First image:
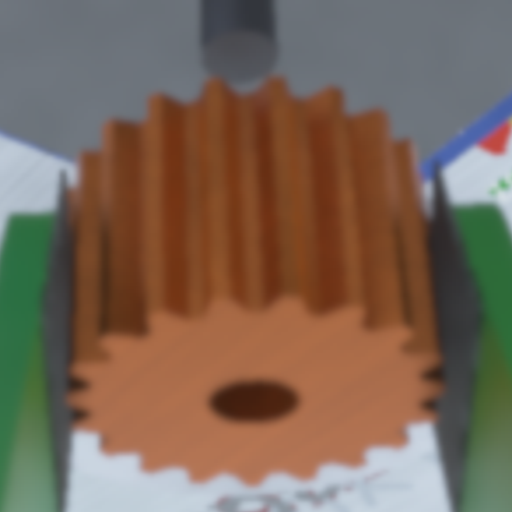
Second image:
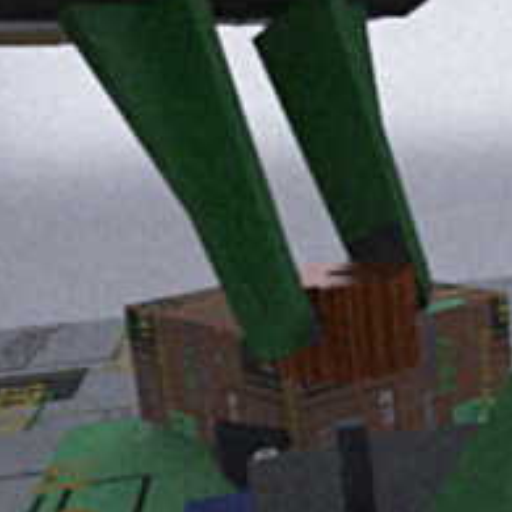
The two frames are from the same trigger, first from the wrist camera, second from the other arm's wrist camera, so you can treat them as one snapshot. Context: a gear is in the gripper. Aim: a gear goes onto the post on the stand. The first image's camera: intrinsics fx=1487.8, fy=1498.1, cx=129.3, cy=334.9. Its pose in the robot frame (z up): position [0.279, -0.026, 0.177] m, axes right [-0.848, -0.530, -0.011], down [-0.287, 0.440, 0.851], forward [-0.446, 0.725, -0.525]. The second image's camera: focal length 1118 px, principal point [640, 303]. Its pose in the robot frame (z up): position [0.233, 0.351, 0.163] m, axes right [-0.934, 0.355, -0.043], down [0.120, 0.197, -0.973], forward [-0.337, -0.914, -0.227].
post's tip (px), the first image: [239, 58]
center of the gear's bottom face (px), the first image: [244, 193]
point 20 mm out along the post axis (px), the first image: [245, 214]
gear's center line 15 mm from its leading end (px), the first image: [250, 321]
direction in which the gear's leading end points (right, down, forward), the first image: [0.00, -0.85, 0.52]
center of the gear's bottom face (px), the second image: [351, 364]
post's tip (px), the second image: [351, 422]
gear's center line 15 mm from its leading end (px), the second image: [345, 306]
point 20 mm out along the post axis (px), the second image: [343, 347]
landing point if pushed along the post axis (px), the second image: [357, 423]
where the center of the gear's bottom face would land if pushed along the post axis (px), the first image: [240, 73]
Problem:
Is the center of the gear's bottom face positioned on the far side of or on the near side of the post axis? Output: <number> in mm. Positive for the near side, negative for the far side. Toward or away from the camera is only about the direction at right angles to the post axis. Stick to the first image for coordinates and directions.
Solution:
-2.3
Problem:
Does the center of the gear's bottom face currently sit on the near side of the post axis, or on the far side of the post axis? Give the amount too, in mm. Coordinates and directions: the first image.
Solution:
2.3 mm to the far side
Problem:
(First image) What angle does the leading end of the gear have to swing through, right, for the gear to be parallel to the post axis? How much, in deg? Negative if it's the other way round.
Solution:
0
